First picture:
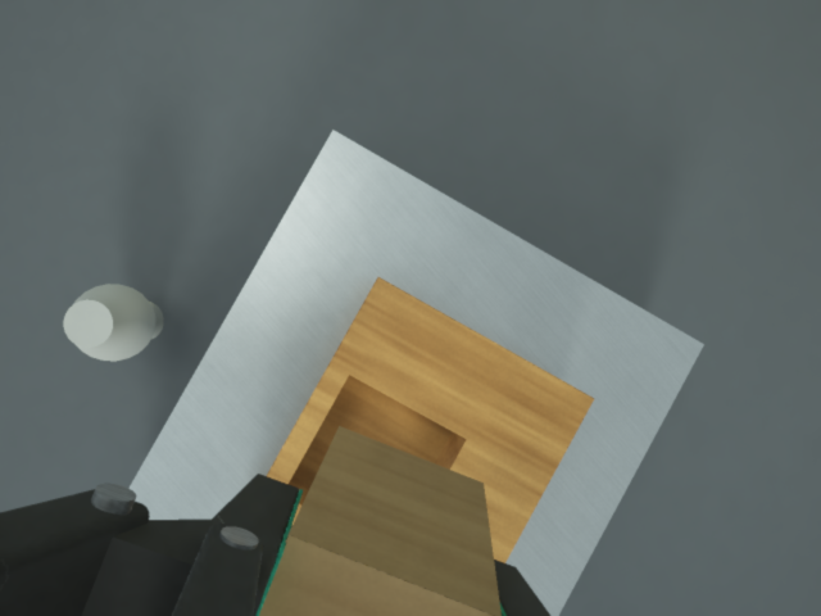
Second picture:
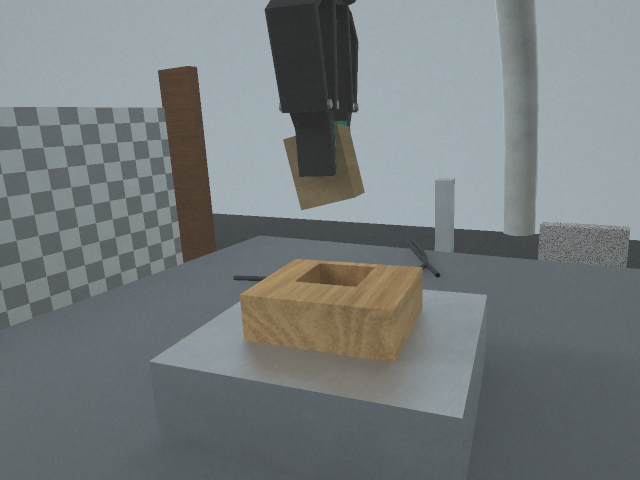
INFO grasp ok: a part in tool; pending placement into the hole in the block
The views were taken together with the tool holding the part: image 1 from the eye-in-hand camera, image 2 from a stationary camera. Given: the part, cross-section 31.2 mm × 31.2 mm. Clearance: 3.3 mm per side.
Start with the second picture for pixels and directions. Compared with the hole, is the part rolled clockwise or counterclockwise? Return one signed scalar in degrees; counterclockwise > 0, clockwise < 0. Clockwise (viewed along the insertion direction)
8

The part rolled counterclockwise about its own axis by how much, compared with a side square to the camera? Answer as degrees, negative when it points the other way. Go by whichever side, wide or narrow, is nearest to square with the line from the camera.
-14

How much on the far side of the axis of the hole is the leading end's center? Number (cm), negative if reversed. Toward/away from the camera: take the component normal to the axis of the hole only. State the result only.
-0.06

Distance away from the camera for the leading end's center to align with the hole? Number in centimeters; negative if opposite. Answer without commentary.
0.06

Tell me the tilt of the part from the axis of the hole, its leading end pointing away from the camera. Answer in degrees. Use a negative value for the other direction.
-7

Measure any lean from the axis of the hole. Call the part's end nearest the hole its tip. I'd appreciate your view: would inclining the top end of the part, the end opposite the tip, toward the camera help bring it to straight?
Yes

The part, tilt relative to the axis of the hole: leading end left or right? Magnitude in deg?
11° right

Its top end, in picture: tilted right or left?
left
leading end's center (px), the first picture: (383, 519)
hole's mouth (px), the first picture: (375, 466)
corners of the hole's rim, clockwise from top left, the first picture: (349, 374), (466, 439), (401, 558), (282, 494)
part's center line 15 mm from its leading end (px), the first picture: (375, 563)
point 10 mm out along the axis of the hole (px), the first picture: (376, 476)
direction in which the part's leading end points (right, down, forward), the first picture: [0.07, -0.18, 0.98]
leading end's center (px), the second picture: (334, 201)
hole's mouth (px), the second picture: (336, 274)
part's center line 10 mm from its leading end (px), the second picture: (330, 184)
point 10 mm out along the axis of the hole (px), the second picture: (335, 258)
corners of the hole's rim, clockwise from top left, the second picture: (294, 281), (319, 263), (375, 267), (356, 286)
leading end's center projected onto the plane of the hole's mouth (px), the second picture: (337, 274)
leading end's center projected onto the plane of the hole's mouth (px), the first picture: (377, 464)
